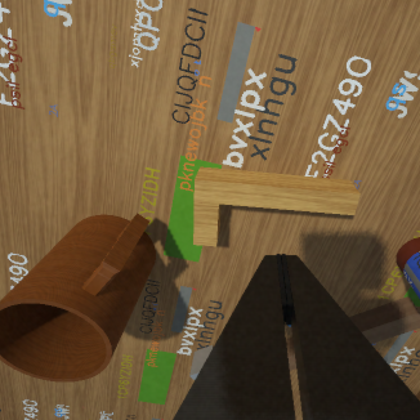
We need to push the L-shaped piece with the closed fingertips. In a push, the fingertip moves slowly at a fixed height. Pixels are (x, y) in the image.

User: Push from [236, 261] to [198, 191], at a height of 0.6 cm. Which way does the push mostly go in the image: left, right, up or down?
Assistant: up

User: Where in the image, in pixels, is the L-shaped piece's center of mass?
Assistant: [258, 197]

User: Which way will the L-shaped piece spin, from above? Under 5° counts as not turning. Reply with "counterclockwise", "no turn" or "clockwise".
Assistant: clockwise
